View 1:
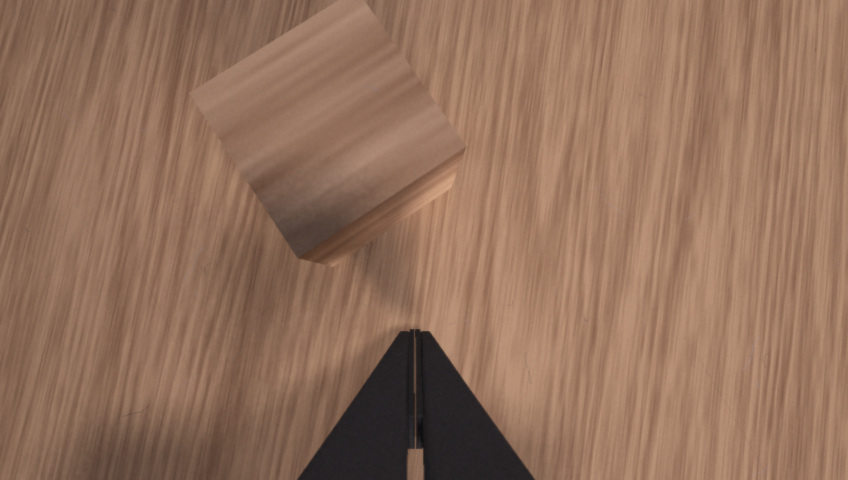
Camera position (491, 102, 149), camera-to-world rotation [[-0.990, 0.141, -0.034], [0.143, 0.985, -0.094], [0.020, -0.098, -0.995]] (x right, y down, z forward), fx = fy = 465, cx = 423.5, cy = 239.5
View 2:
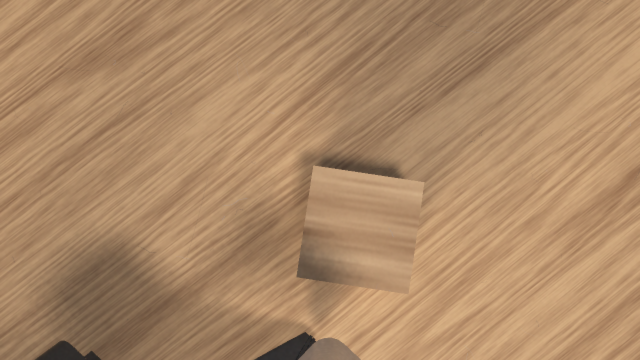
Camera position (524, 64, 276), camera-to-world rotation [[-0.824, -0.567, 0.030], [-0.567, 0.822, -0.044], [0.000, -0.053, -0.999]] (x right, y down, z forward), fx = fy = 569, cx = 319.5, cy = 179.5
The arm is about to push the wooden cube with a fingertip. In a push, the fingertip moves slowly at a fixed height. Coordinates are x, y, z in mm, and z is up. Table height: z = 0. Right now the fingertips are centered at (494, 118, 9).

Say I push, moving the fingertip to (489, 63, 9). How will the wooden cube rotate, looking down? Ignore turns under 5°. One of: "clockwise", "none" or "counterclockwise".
counterclockwise

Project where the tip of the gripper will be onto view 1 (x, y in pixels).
(405, 161)

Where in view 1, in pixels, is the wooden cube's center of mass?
(343, 148)
